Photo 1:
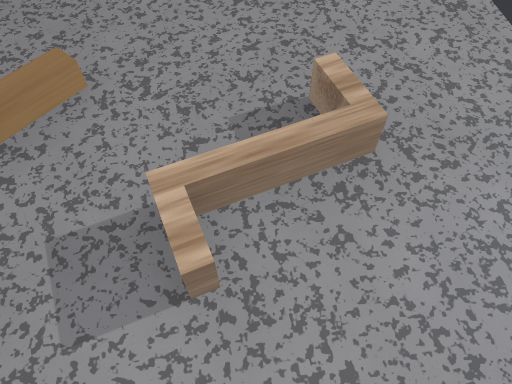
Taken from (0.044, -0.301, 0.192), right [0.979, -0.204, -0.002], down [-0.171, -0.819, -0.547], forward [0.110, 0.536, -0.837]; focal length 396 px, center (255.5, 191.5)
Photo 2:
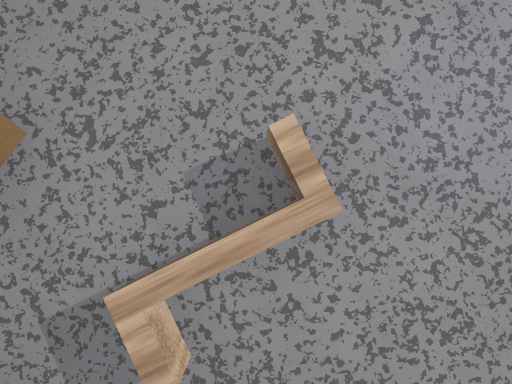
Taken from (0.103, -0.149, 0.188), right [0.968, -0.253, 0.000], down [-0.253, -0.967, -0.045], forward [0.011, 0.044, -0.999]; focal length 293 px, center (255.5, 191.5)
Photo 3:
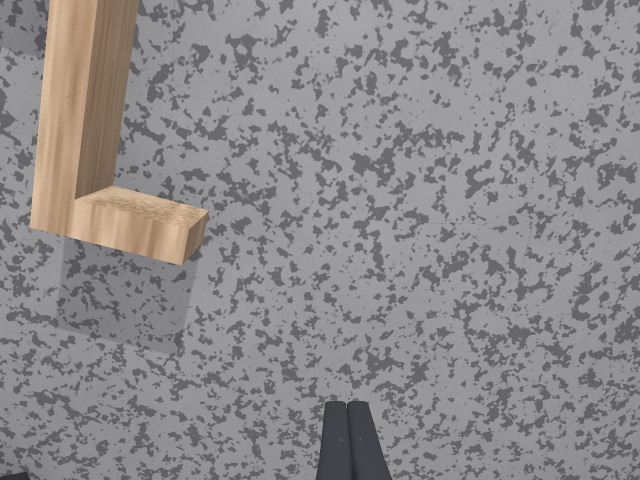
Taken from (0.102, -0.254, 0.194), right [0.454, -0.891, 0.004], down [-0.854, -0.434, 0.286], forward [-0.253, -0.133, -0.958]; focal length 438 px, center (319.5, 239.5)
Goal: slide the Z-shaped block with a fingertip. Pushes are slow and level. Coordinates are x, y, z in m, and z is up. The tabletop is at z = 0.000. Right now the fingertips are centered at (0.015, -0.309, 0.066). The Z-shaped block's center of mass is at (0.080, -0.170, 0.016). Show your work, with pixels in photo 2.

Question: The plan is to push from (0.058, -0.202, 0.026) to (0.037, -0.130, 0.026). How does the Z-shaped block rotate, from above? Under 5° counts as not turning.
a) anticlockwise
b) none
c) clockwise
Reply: Center of mass: (226, 249)
Path: (199, 321) to (130, 201)
Looking along the push, its line passes 0.031 m left of the center of mass.
Pushing on the left turns it clockwise.
Answer: c
